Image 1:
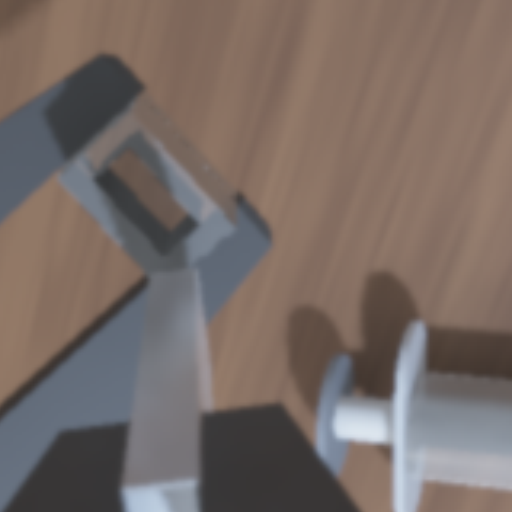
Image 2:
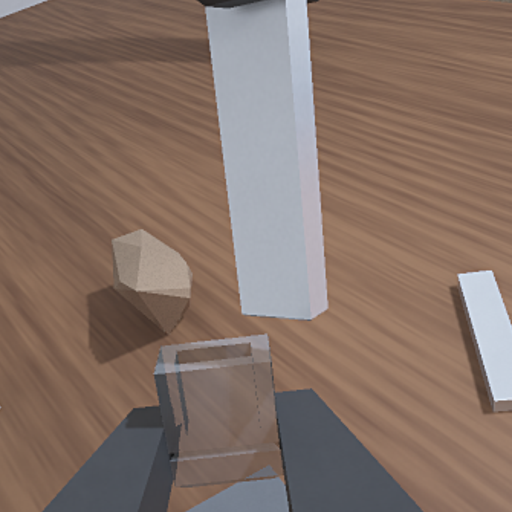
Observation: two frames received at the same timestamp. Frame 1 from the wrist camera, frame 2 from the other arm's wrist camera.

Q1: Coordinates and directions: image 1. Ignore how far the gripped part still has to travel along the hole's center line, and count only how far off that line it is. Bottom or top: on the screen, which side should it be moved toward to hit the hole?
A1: top
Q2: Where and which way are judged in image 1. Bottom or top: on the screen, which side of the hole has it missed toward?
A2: bottom
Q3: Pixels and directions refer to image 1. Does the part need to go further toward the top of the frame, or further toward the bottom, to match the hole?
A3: Further toward the top
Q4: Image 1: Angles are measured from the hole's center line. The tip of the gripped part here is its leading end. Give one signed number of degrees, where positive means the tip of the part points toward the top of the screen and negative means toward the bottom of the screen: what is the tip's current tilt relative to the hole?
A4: -2
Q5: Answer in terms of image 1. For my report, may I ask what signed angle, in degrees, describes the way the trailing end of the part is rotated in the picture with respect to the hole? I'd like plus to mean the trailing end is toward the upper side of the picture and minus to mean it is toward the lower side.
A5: +2°
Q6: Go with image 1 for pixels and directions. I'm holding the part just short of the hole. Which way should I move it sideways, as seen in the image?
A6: Left.
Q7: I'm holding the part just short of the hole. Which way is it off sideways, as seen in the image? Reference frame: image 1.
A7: Right.
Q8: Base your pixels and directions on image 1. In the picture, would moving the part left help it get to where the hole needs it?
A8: Yes
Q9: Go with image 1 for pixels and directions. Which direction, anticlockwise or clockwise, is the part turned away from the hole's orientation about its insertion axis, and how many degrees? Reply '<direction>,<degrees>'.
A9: clockwise,34
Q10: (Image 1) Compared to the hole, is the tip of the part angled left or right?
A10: Left.
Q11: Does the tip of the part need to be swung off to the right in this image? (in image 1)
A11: Yes.
